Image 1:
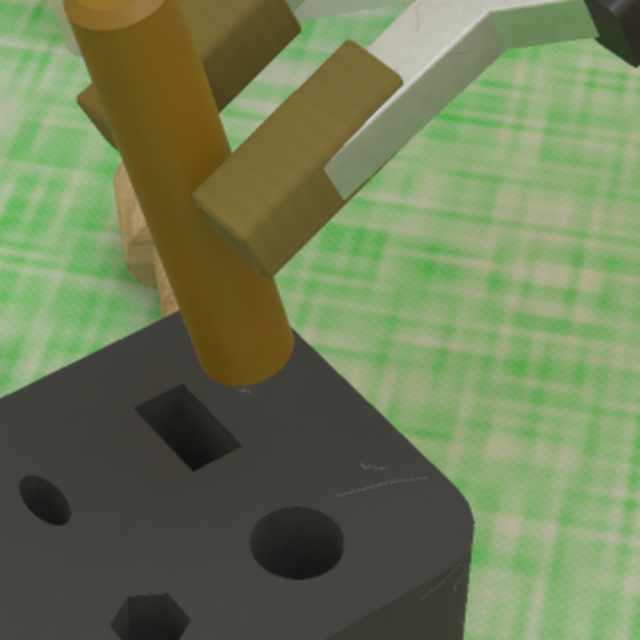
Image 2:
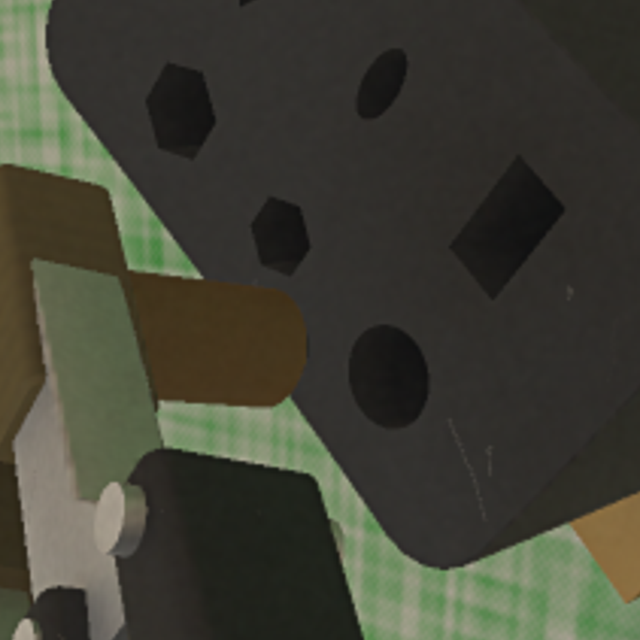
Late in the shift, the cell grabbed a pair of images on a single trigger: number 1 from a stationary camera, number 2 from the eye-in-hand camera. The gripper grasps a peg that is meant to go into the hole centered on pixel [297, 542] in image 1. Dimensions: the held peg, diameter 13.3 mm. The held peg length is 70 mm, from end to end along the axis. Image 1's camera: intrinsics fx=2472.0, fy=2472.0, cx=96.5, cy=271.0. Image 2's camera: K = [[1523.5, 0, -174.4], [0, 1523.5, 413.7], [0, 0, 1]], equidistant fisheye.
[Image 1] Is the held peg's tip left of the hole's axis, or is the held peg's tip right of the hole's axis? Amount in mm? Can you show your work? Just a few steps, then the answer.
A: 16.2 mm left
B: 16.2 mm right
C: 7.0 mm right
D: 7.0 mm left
Tip at (248, 355), hole at (297, 542)
Gap along the axis ≈ 29.0 mm
Pushed straight in, it lands at (248, 495)
Its miss has a component of 49.1 px left
Scale that way ≈ 6.97 px/mm
Offset = 49.1 / 6.97 = 7.0 mm
Answer: D
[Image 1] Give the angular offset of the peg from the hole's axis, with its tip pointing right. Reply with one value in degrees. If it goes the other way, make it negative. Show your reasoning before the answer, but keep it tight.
Tip at (248, 355)
50 mm back along its center line: (157, 102)
If it were straight, that would be at (249, 70)
The difference has a component of 90.8 px left
At about 8.13 px/mm, that's 90.8 / 8.13 = 11.2 mm
Its back end leans asin(11.2 / 50) = 13° that way, so its tip points right
Answer: 13
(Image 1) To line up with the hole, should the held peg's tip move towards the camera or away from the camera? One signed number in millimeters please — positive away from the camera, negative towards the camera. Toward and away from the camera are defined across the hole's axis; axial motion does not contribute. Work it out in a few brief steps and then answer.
Image 1: tip at (248, 355), hole at (297, 542)
Image 2: tip at (278, 349), hole at (387, 377)
Let g be the gap along the axis, d the offset away from image 1's camera, and s the offset to the right in image 1
s ≈ -7.0 mm
In image 1 it looks 25.4 mm out along the axis: 0.65 g + 0.76 d + 0.01 s = 25.4
In image 2 it looks 11.3 mm out along the axis: 0.64 g - 0.76 d + 0.09 s = 11.3
Solving: g = 29.0 mm, d = 8.7 mm
Answer: -8.7
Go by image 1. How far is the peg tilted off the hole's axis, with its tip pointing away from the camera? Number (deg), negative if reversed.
5
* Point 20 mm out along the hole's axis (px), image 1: (299, 447)
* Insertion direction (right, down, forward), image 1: [0.04, 0.73, 0.69]
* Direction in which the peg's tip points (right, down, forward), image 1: [0.27, 0.65, 0.72]
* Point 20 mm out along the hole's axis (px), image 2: (285, 402)
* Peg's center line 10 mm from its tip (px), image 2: (208, 342)
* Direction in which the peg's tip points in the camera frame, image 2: [0.91, 0.05, 0.40]
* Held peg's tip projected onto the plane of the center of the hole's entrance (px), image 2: (432, 316)
